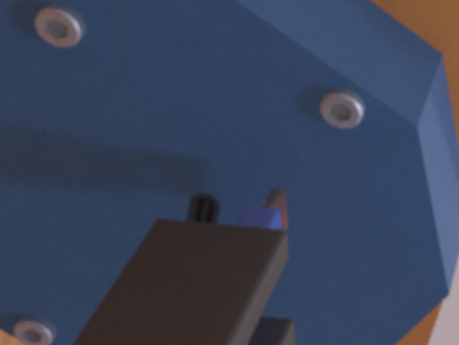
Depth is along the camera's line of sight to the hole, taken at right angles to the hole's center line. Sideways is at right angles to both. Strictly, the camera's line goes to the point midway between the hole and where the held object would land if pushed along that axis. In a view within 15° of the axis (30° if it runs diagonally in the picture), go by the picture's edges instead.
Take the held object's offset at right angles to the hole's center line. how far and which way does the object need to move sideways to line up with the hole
10 mm left

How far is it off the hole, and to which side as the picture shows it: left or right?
10 mm to the right

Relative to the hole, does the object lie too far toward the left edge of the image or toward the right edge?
It lies too far toward the right edge.

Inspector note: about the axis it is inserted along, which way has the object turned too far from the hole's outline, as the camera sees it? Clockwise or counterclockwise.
counterclockwise

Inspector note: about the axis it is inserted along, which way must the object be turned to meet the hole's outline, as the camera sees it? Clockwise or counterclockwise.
clockwise

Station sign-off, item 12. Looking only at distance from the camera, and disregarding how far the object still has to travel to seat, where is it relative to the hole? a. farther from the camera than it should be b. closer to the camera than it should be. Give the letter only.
b

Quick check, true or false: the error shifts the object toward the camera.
True

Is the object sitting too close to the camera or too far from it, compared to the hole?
Too close
